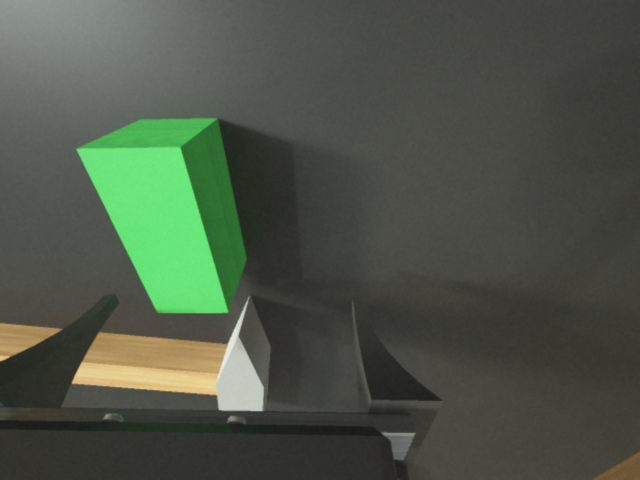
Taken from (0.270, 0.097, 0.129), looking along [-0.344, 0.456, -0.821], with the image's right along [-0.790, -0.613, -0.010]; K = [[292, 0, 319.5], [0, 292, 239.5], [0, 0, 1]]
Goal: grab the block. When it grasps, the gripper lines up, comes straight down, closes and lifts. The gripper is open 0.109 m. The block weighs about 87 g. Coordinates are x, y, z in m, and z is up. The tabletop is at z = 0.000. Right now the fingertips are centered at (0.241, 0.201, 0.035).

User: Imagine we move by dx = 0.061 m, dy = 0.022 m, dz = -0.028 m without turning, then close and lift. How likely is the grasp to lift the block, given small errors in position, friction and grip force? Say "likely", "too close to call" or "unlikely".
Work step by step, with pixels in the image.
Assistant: Open fingertips: (11, 228) and (227, 232)
Their height above the table: 0.007 m
Way in: a finger hits the block at (213, 270).
Answer: unlikely
